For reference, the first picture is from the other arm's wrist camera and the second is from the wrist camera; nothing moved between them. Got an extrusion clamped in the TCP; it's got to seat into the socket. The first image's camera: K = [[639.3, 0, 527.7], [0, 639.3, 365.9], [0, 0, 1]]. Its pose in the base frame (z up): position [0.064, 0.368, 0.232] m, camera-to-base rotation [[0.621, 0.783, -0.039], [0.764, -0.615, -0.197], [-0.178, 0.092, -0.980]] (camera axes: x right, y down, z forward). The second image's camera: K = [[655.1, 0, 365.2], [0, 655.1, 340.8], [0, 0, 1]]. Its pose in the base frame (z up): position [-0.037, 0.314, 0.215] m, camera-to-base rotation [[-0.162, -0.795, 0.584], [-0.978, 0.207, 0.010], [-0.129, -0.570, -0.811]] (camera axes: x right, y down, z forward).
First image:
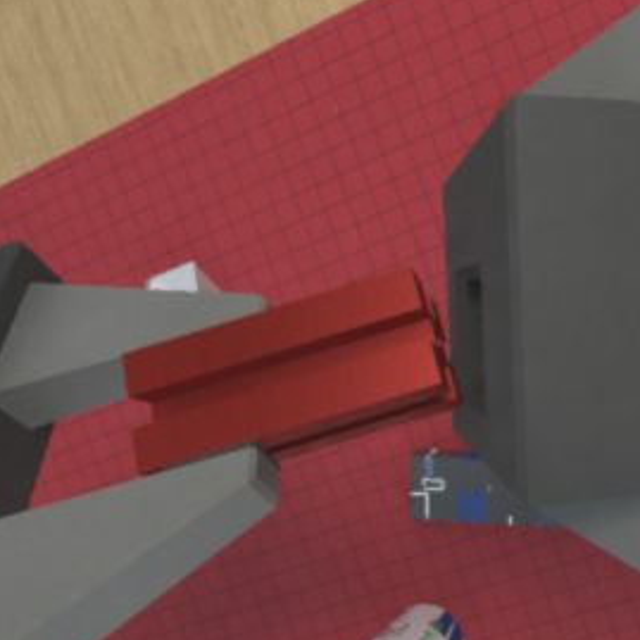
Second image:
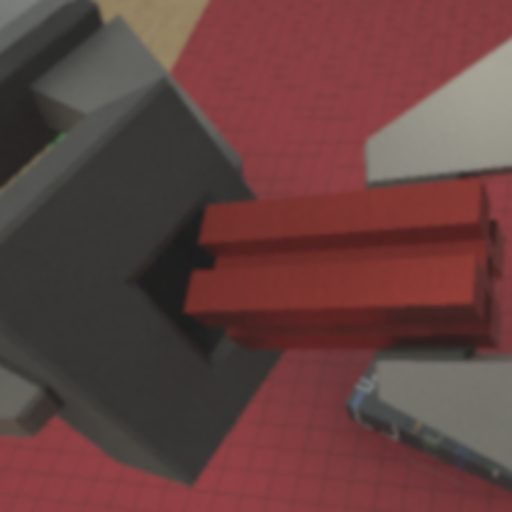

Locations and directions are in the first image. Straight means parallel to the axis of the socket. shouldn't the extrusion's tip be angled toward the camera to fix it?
no
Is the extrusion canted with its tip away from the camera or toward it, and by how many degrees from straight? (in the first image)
Tip toward the camera, 15°
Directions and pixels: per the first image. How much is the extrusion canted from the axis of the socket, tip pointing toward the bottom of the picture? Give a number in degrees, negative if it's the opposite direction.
-14
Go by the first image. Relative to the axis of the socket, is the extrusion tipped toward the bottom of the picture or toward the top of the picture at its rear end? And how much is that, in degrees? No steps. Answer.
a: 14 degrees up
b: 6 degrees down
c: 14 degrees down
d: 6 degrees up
c
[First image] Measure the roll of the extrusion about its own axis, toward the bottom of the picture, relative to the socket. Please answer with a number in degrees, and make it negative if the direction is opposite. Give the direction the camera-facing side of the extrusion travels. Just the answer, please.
-22
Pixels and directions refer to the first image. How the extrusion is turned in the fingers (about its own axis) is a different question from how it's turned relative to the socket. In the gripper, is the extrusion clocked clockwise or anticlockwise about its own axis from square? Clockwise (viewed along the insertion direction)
clockwise
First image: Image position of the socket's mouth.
(468, 338)
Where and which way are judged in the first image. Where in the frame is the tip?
(439, 340)
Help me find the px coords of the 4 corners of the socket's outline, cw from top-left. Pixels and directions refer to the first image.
(456, 281), (478, 275), (483, 404), (460, 389)
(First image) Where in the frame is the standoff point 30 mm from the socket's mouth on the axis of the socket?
(284, 346)
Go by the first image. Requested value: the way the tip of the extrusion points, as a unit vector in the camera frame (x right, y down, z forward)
[0.96, -0.29, 0.00]
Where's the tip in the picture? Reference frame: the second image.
(227, 281)
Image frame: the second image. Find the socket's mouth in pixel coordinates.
(211, 282)
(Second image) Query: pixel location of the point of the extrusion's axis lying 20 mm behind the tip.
(325, 276)
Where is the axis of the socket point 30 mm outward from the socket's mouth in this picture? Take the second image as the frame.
(319, 276)
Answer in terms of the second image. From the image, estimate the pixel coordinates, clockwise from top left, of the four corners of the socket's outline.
(207, 204), (271, 281), (214, 358), (140, 282)
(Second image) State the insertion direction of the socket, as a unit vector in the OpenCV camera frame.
[-0.73, -0.03, 0.68]
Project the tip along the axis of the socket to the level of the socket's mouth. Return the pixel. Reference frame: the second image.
(212, 281)
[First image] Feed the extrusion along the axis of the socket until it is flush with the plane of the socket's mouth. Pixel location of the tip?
(468, 338)
